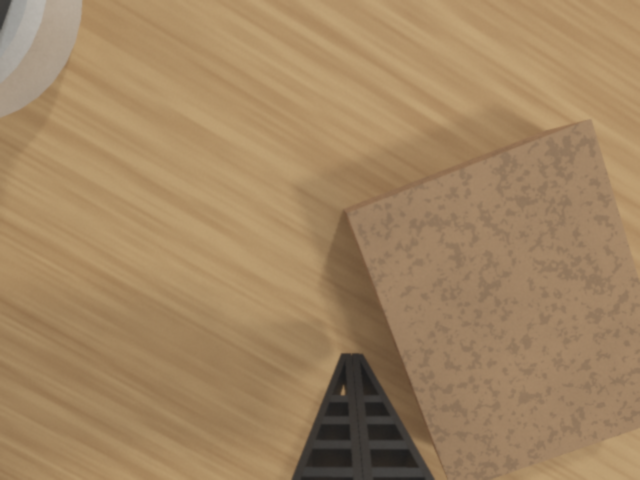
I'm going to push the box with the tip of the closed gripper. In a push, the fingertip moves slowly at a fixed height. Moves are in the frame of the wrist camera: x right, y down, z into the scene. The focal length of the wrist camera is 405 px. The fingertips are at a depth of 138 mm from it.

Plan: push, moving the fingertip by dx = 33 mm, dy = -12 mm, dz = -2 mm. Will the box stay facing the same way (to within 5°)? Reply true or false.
true
